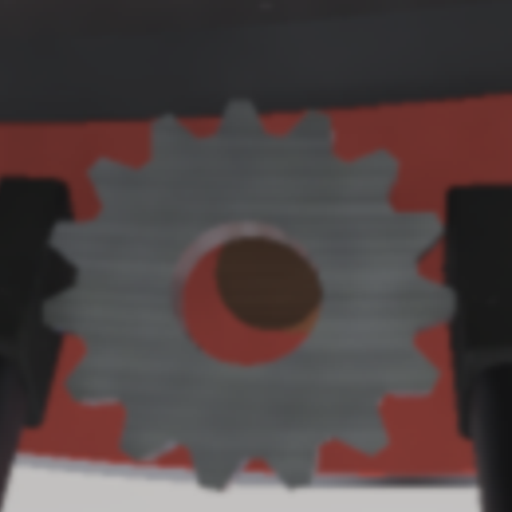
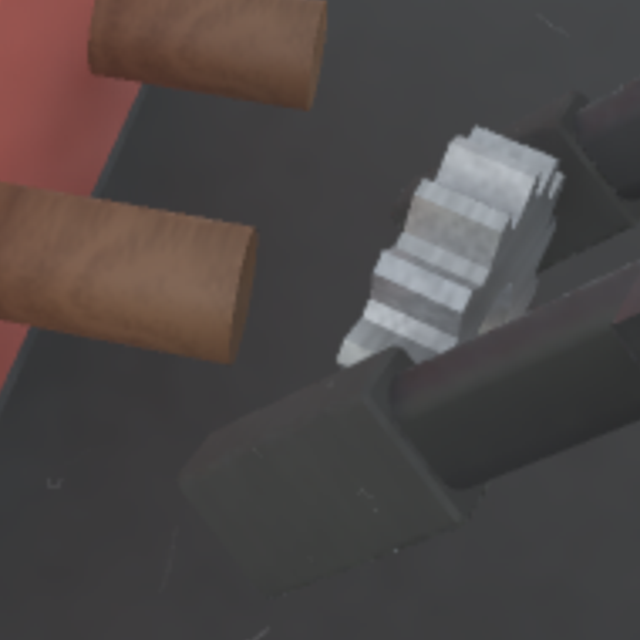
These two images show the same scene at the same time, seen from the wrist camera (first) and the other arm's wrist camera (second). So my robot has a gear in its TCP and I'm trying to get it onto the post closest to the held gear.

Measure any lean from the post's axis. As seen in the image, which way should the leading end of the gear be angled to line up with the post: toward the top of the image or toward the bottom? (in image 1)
top
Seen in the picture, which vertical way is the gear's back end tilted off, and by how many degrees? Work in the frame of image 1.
Up, 7°
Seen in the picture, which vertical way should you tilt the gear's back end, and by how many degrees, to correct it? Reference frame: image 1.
Down, 7°
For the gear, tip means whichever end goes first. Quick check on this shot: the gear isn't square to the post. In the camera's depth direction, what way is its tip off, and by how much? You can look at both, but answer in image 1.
Away from the camera, 16°
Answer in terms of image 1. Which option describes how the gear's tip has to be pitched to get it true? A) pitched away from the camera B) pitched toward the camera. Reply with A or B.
B
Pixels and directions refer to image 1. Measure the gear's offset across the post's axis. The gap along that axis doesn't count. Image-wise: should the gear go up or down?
Up
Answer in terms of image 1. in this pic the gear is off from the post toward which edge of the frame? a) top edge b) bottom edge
b
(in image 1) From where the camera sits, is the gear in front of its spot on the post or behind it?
in front
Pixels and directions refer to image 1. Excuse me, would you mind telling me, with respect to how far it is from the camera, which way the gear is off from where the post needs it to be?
Too near the camera
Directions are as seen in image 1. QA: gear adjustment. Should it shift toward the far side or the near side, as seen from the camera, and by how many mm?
Far side, 4.4 mm
